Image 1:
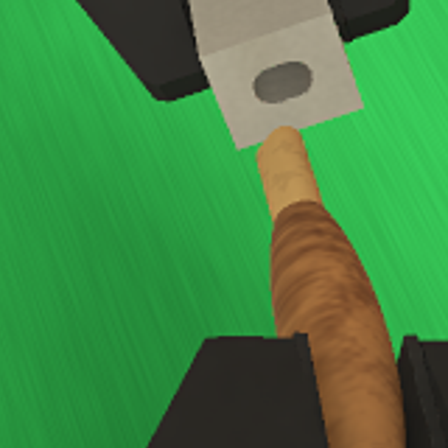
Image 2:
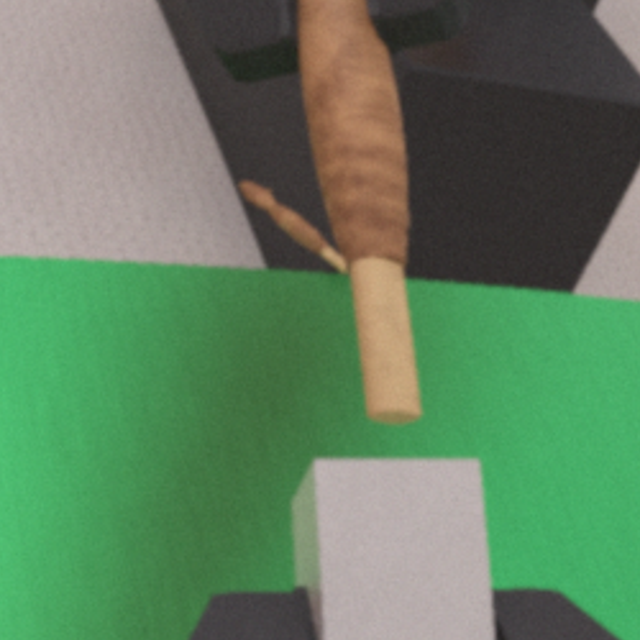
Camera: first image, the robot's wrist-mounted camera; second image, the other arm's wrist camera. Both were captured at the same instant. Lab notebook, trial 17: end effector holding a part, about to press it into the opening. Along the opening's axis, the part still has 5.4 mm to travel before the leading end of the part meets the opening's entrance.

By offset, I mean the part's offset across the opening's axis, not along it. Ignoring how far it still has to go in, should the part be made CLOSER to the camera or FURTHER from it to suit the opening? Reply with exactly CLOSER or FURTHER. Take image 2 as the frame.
CLOSER

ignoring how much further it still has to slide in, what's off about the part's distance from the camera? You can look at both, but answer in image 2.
it's too far

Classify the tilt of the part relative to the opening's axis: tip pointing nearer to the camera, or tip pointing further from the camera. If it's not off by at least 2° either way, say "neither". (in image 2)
further

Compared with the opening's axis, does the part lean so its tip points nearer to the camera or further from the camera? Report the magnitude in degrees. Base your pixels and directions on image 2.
further, 4.3°

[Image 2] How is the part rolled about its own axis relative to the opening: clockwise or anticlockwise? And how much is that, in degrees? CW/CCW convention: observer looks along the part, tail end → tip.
anticlockwise, 36.5°

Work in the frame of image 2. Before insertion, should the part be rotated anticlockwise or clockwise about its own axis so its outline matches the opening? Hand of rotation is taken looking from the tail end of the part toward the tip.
clockwise

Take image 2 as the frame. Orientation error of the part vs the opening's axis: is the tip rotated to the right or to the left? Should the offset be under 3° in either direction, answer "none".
none

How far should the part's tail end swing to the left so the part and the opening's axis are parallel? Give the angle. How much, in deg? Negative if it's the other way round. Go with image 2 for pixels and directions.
-1.4

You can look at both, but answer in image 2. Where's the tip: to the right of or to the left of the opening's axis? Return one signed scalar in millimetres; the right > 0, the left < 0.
+1.2

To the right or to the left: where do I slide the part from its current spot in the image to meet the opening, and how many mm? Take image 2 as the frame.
To the left, 1.2 mm
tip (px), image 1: [278, 147]
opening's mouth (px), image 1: [283, 83]
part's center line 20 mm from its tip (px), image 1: [321, 295]
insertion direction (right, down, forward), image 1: [0.06, -0.62, 0.78]
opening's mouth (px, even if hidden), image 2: [382, 481]
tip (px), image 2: [394, 417]
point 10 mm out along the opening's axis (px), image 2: [370, 344]
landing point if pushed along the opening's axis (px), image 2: [401, 490]
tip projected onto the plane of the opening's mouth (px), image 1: [270, 110]

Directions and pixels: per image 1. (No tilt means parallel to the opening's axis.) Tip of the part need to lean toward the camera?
Yes

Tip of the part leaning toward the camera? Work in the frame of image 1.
No
